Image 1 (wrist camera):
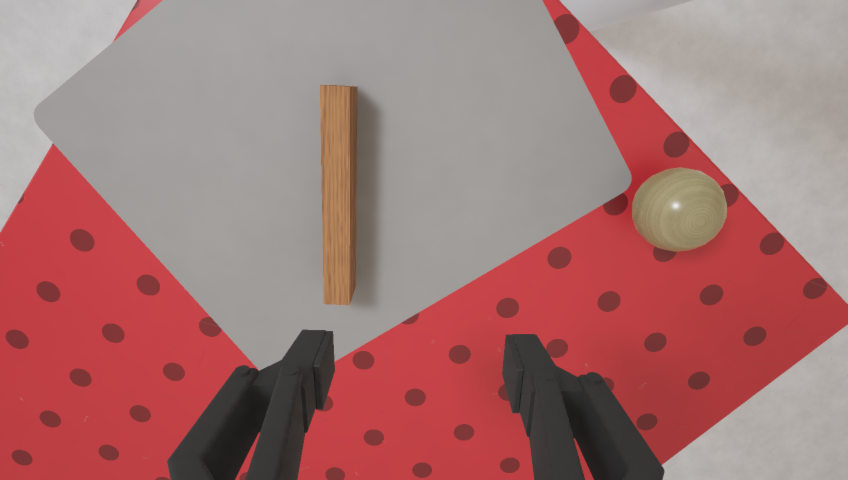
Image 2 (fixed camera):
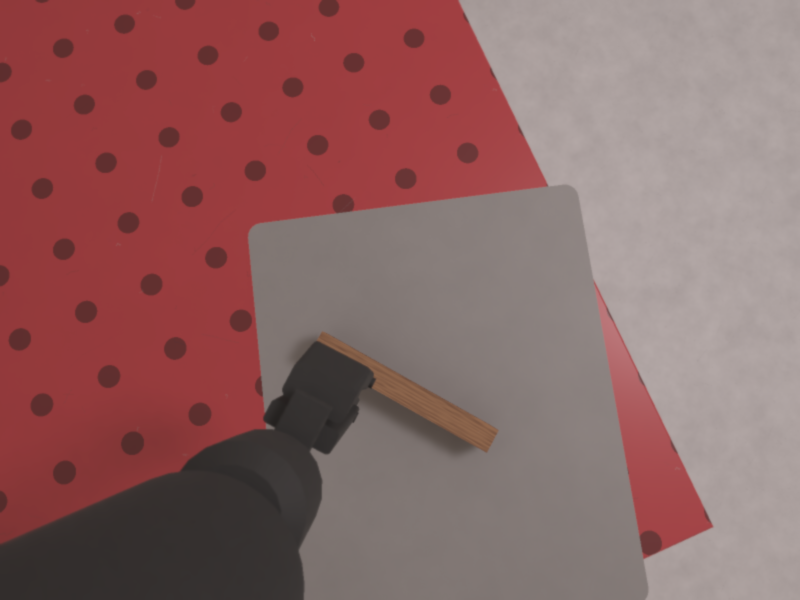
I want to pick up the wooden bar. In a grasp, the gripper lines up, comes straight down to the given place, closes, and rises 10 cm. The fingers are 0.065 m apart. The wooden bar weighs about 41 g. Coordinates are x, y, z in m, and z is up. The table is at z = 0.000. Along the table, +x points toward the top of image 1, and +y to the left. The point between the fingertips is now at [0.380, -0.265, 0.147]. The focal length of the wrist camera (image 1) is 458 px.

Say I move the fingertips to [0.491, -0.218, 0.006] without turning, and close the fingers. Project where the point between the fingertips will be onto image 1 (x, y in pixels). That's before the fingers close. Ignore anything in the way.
[341, 59]

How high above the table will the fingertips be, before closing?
0.006 m

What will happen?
The fingers miss it, and close on air.
